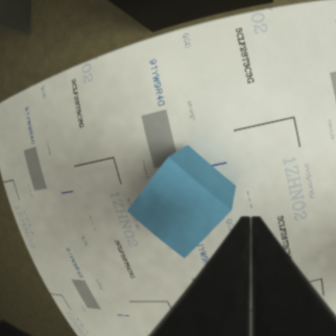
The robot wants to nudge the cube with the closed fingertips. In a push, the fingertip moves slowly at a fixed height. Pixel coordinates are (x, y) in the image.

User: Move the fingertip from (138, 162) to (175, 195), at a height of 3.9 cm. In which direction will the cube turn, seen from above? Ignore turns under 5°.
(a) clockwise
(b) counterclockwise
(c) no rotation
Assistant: c
